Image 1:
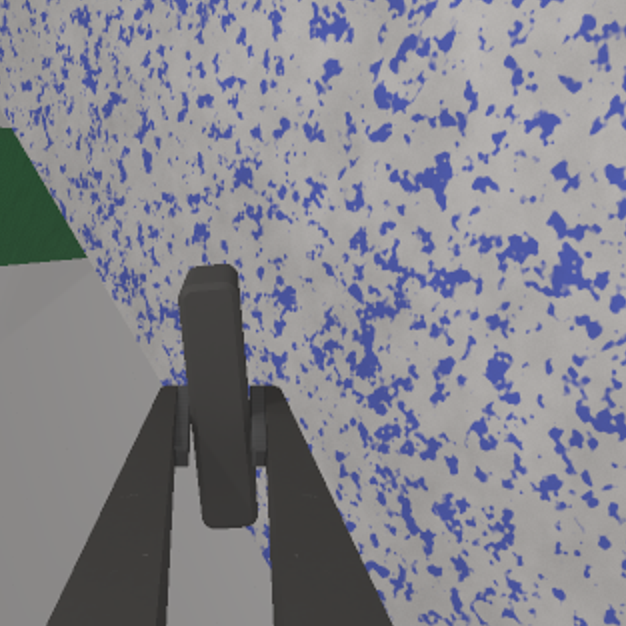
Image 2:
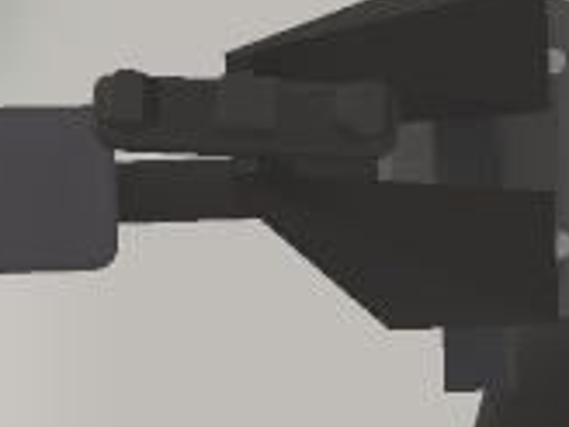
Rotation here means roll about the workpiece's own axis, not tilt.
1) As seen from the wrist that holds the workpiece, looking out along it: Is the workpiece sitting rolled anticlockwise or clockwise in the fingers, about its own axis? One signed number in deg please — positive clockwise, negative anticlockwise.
-6
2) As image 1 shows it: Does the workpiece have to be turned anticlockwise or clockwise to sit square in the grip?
clockwise
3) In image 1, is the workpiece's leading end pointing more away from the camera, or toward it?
away
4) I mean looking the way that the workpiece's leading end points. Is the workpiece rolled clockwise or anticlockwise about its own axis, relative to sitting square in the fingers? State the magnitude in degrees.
anticlockwise, 6°
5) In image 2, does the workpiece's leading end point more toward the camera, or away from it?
toward
